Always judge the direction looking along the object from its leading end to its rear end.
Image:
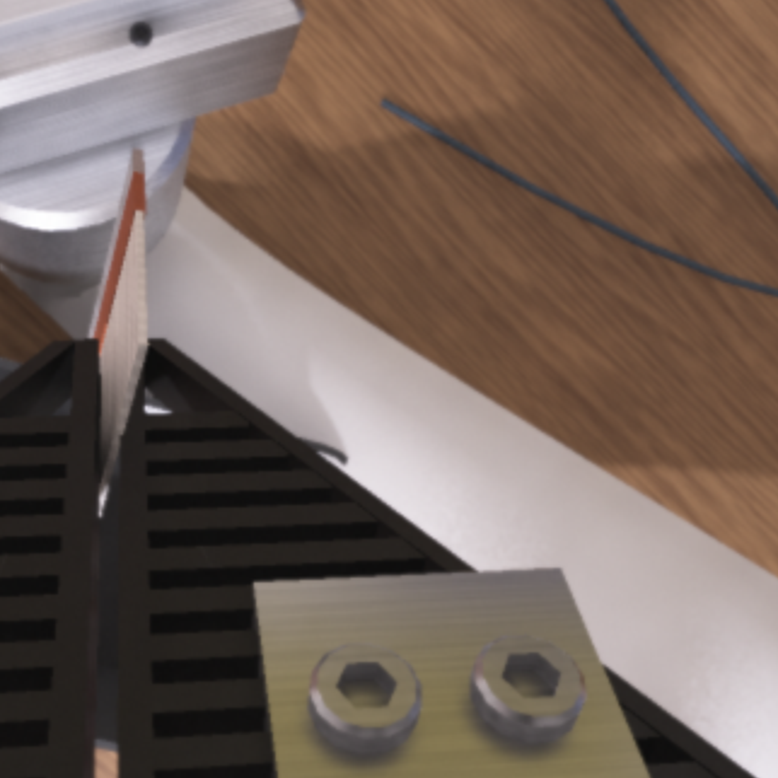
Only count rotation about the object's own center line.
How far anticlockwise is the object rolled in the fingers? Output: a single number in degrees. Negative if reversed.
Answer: +14
